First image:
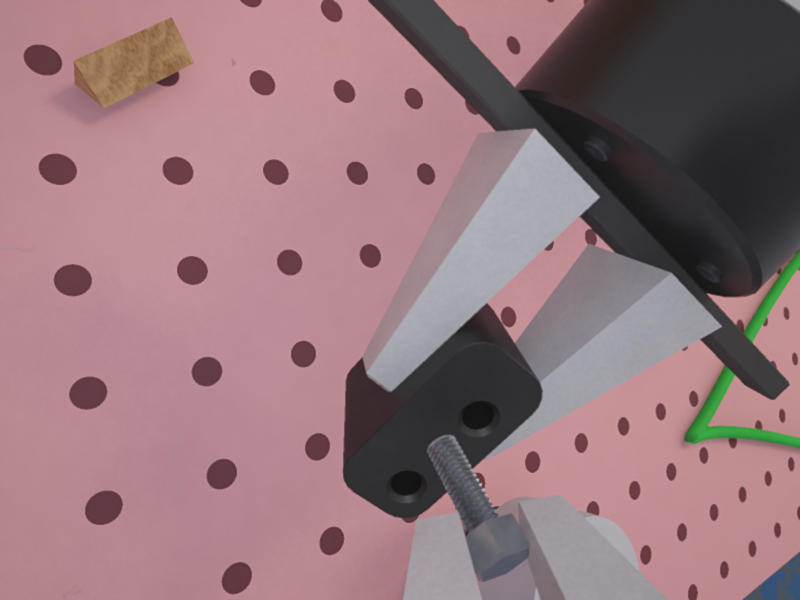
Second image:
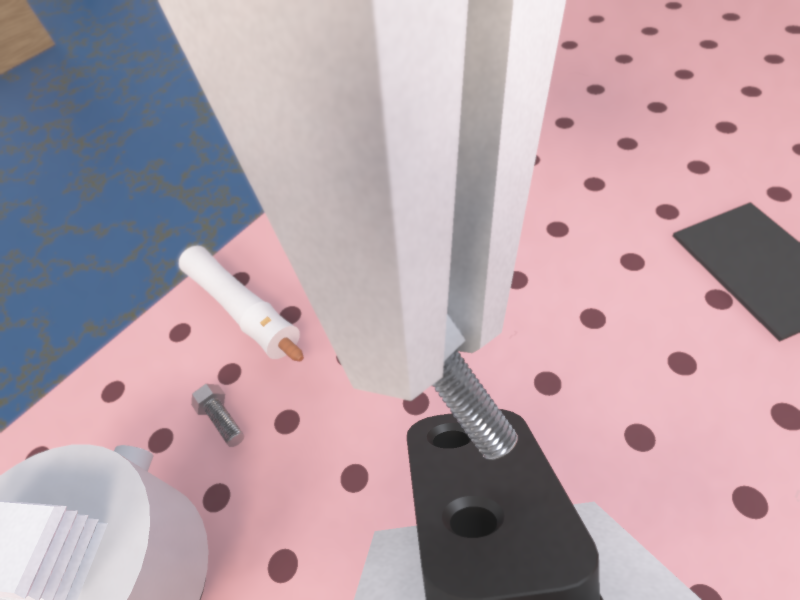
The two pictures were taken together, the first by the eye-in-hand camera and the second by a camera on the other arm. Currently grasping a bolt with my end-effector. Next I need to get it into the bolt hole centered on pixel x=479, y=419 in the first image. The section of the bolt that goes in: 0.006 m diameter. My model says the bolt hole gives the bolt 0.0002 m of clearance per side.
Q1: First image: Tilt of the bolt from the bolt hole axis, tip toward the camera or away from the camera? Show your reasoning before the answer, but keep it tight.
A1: If it were straight, the bolt would be seen about 38° from end-on
It's seen about 64° from end-on
Its back end leans 64 - 38 = 26° away from the camera, so its tip points toward the camera
Answer: toward
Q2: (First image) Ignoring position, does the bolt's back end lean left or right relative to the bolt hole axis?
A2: right
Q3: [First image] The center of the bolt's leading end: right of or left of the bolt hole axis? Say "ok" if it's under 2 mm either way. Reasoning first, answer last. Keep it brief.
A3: Tip at [440, 444], bolt hole at [479, 419]
Gap along the axis ≈ 6.1 mm
Pushed straight in, it lands at [436, 424]
Its miss has a component of 42.8 px left
Scale that way ≈ 5.12 px/mm
Offset = 42.8 / 5.12 = 8.4 mm
Answer: left
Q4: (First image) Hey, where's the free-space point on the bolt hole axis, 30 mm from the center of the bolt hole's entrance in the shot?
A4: [526, 541]
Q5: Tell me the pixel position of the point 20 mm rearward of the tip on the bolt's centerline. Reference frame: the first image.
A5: [496, 548]
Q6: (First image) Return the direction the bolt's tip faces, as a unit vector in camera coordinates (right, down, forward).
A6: [-0.38, -0.64, 0.67]
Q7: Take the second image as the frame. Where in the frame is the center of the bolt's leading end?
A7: [500, 445]
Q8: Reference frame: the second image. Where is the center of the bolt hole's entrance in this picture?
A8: [472, 515]
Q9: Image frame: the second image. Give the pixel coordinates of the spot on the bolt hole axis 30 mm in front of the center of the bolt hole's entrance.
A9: [452, 305]
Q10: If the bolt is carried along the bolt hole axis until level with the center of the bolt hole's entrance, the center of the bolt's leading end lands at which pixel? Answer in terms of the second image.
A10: [503, 482]
